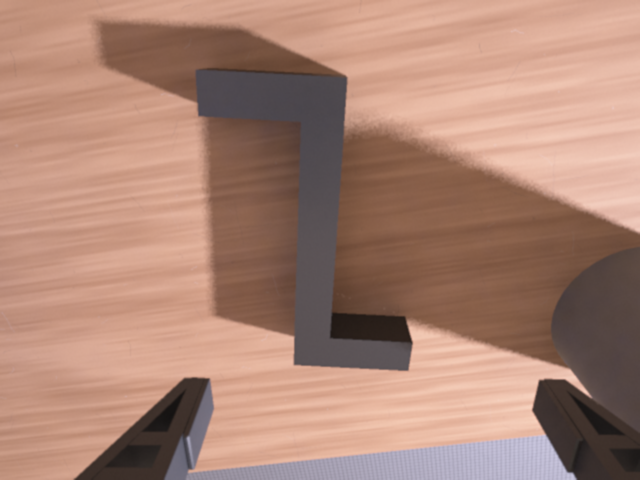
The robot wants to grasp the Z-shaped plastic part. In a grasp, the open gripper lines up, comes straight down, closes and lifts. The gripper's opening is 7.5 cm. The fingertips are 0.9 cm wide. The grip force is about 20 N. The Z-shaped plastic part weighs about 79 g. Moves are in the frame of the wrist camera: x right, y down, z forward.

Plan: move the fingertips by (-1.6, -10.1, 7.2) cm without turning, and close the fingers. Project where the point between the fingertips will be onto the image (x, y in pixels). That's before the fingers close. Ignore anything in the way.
(310, 76)

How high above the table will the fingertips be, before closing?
1.4 cm

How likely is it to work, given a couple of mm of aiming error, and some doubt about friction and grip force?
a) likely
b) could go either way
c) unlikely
c

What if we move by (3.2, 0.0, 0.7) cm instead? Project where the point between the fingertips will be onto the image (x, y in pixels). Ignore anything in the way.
(496, 383)
